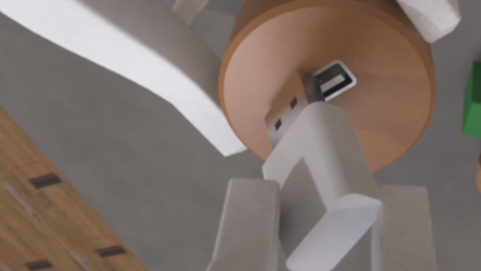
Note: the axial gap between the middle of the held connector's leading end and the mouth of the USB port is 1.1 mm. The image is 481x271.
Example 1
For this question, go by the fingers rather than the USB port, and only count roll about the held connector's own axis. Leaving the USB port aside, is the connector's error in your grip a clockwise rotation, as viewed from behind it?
Yes

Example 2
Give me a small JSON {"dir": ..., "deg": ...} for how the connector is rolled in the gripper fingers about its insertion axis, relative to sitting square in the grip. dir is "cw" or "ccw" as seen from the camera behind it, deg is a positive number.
{"dir": "cw", "deg": 32}

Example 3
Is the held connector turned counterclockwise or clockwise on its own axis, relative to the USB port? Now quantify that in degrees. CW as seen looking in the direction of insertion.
21 deg counterclockwise

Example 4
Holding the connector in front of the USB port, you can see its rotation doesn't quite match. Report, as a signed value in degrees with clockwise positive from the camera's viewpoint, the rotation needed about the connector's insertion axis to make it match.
+21 degrees

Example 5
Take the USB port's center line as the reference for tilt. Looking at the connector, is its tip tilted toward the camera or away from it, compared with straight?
toward

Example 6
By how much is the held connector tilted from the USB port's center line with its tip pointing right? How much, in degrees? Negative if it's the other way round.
-17

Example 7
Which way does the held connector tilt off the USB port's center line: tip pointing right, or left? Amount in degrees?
17 deg left

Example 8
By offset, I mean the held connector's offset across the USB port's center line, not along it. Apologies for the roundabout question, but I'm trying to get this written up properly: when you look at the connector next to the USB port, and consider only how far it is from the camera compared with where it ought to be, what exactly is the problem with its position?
It's too far from the camera

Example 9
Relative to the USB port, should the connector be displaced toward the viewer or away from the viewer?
Toward the viewer

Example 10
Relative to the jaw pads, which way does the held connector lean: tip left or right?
left

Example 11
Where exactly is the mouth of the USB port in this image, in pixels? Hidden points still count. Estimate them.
(318,88)

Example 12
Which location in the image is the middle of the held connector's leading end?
(290,97)

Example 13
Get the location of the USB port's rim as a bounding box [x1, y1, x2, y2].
[283, 62, 354, 113]

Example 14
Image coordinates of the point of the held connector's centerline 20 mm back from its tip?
(314,174)

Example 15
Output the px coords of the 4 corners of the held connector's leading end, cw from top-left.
(297,69), (317,77), (283,124), (263,117)

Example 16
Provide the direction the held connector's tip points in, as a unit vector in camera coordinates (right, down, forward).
[-0.22, -0.67, 0.70]

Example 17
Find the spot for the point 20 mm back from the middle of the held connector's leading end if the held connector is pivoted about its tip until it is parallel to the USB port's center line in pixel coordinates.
(279,168)

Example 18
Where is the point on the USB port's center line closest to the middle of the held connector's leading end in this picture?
(317,91)

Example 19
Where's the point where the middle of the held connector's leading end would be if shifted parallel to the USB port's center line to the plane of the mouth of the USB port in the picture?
(290,94)

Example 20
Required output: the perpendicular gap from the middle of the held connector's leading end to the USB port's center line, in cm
0.53
